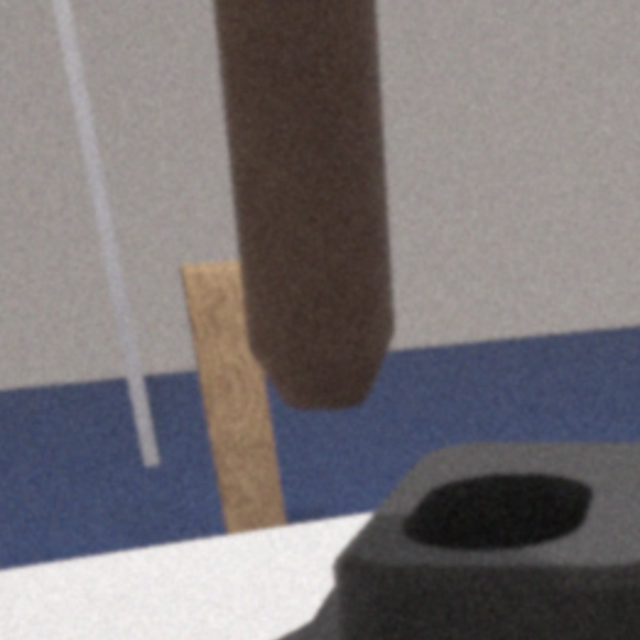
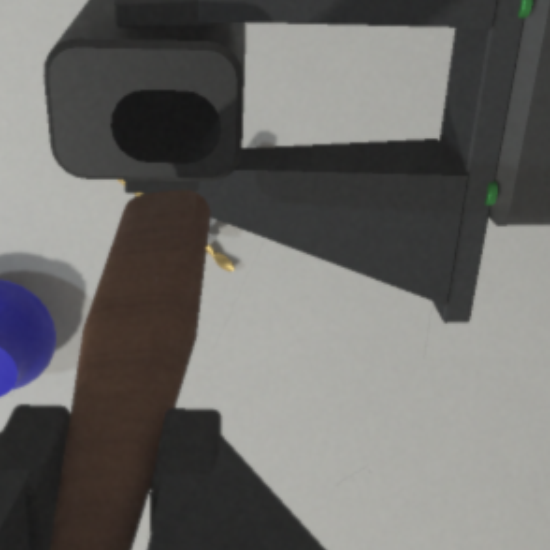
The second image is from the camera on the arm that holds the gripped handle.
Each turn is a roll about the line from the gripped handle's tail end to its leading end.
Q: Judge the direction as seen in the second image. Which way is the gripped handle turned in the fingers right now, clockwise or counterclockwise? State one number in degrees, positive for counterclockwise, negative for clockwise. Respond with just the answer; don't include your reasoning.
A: 8
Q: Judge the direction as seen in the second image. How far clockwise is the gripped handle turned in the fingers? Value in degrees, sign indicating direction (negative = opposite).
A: -8
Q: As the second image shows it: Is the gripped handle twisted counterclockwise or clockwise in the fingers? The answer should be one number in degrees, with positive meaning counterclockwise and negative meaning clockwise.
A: 8
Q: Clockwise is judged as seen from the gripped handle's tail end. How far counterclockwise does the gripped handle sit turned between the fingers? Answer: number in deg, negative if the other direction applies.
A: 8
